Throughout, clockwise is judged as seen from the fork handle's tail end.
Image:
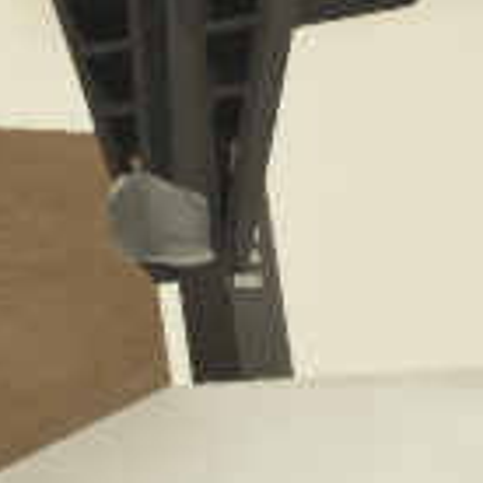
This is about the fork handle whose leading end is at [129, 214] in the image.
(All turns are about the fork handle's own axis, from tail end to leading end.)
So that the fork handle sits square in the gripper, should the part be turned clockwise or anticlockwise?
Clockwise
